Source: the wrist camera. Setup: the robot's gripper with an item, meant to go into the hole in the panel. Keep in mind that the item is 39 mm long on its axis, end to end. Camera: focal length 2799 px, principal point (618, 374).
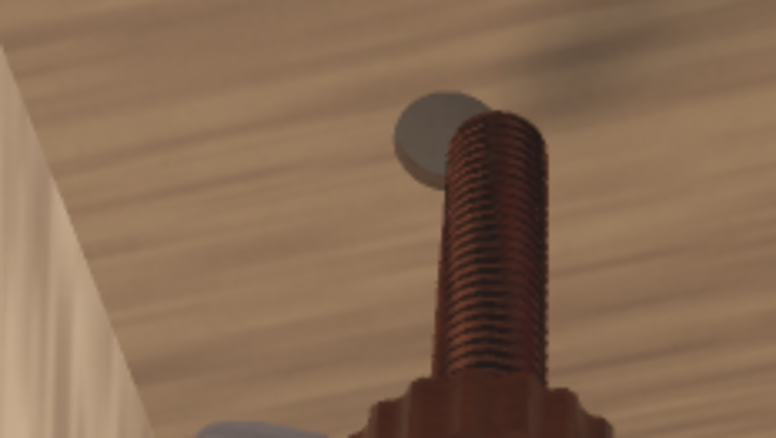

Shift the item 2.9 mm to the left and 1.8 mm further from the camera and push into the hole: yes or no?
No. Tilt the item's tail end 3 deg to the left, pivoting on its leading end. Then make that move, and slide it straight in.
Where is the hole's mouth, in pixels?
(449, 141)
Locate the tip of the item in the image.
(497, 153)
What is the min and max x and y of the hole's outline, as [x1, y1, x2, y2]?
[393, 91, 505, 191]
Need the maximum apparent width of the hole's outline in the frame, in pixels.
113 px
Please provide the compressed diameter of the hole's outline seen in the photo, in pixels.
99 px
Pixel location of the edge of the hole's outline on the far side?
(442, 190)
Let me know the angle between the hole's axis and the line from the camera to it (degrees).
28 deg
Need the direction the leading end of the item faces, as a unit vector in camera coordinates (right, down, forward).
[-0.02, -0.54, 0.84]
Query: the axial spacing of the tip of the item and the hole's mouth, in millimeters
3.8 mm
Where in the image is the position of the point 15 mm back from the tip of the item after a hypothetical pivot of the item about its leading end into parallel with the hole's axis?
(480, 284)
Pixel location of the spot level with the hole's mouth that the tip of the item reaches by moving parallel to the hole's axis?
(502, 123)
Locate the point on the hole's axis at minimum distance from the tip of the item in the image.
(444, 172)
